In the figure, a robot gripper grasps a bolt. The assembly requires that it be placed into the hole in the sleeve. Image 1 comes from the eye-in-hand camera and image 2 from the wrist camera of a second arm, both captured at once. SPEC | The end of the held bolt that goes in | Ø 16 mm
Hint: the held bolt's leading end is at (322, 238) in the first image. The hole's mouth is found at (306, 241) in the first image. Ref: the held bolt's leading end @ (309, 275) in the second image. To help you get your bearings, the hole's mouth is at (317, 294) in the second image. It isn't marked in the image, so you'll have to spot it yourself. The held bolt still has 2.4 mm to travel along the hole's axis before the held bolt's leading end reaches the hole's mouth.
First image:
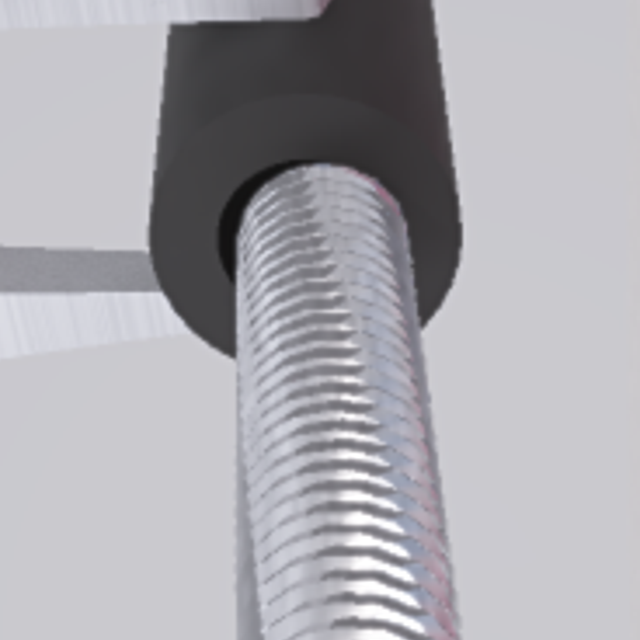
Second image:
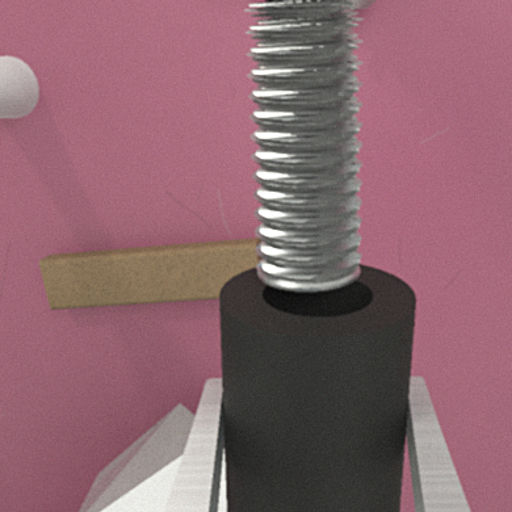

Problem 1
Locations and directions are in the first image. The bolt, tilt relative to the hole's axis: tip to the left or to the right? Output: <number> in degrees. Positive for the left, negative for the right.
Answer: 1
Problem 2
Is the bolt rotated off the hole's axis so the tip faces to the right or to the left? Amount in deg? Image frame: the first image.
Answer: Left, 1°
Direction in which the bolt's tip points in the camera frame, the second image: [0.02, 0.91, 0.41]
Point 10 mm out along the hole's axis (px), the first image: (306, 294)
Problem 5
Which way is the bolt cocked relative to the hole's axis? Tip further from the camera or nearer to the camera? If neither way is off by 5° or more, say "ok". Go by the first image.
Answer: ok
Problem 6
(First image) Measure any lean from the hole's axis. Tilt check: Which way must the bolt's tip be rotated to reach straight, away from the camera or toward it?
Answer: The tip must be rotated 2° toward the camera.
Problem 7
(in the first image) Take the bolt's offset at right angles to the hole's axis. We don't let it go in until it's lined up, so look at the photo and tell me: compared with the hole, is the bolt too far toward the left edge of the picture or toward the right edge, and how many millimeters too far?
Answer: Toward the right edge, 1.5 mm
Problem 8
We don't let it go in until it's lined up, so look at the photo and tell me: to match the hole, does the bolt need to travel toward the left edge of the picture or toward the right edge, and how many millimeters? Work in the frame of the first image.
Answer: Toward the left edge, 1.5 mm
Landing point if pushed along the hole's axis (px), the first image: (321, 226)
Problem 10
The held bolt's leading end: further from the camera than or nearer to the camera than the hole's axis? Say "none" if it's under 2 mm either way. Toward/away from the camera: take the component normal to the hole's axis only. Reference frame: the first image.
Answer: none
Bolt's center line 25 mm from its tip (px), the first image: (331, 373)
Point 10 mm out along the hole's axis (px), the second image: (319, 230)
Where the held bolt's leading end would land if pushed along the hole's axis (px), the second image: (308, 289)
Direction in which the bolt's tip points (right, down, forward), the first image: [-0.06, -0.60, 0.80]
